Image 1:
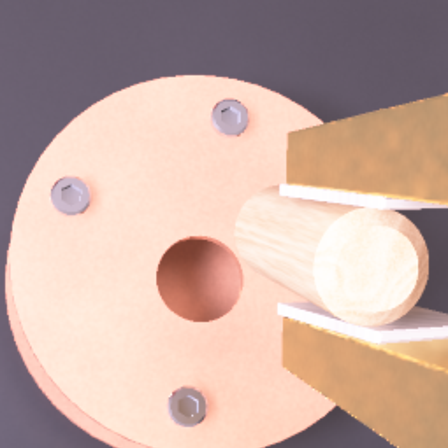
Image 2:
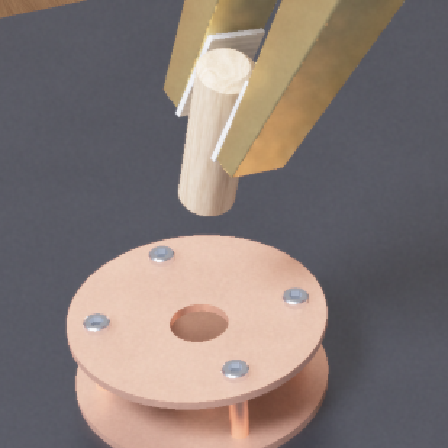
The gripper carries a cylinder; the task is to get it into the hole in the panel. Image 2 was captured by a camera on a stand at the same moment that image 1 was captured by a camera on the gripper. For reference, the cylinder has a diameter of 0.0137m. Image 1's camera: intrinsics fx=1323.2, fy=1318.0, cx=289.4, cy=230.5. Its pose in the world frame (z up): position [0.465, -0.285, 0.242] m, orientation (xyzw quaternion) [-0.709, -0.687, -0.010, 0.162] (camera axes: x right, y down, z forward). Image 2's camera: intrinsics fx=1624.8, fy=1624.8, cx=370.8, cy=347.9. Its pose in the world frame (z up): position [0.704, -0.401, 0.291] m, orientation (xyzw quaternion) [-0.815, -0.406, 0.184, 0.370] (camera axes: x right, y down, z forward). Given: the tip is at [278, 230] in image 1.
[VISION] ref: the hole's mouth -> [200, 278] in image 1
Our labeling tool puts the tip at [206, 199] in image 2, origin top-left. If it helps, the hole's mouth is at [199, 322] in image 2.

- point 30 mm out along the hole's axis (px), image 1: [234, 242]
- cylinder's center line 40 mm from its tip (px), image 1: [359, 262]
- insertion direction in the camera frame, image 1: [-0.24, 0.22, 0.95]
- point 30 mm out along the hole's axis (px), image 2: [190, 228]
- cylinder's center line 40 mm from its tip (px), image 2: [224, 85]
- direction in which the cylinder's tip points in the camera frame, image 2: [-0.19, 0.56, 0.81]
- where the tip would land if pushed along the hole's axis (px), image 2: [215, 314]
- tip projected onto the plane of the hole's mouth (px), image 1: [229, 276]

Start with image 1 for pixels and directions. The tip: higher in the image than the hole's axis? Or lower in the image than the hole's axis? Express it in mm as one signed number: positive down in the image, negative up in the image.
-1

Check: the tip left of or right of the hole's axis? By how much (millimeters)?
right, 5 mm

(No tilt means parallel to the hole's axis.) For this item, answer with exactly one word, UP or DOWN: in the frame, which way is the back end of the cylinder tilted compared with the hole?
DOWN

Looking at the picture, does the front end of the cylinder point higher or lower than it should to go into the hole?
higher
